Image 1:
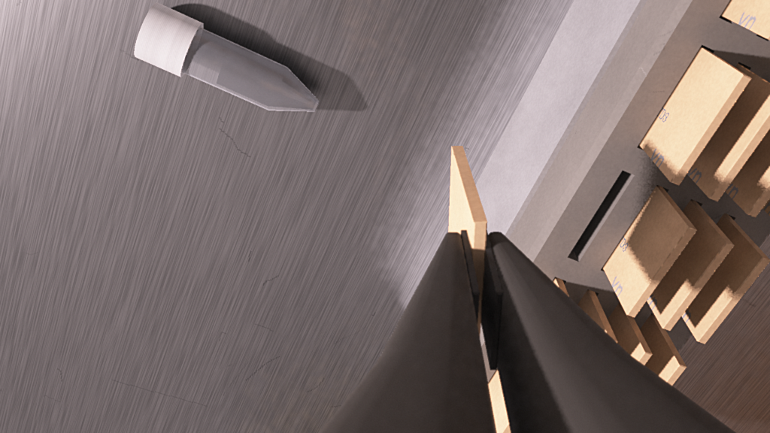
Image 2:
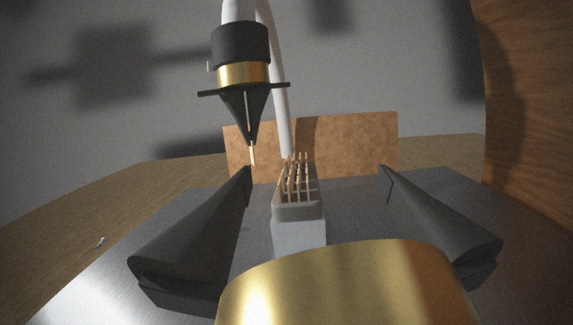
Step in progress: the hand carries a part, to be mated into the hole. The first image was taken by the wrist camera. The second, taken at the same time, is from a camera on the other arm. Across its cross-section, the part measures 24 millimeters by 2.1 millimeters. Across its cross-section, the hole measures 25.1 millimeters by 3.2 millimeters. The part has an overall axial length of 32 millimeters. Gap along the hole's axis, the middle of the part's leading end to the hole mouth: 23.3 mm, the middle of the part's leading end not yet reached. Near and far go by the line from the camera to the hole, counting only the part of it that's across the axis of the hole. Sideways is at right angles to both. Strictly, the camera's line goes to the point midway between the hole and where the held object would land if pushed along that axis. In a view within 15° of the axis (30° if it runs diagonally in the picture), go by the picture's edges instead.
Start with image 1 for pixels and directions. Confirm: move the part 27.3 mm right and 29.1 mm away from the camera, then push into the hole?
Not yet. Roll the part 23° clockwise, as seen from its rear end. Then make that move, and guide it straight in.
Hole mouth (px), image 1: x=599, y=217
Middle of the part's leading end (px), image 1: x=454, y=202
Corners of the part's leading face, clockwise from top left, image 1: x=451, y=145, x=462, y=145, x=457, y=255, x=447, y=255
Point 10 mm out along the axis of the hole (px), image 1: x=611, y=238
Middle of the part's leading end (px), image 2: x=253, y=164
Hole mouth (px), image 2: x=286, y=179
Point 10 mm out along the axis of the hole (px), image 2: x=285, y=172
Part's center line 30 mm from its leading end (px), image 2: x=250, y=141
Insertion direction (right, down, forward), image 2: [0.10, 0.97, 0.22]
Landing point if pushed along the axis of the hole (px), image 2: x=256, y=181
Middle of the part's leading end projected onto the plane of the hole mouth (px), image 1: x=446, y=157

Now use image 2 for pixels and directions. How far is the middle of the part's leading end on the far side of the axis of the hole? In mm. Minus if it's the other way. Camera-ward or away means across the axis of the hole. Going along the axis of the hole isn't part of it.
+7.0

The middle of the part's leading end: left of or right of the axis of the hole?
Left

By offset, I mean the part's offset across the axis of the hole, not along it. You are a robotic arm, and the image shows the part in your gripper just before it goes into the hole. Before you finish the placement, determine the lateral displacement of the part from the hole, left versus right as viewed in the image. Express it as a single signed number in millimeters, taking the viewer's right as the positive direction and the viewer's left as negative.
-39.3 mm
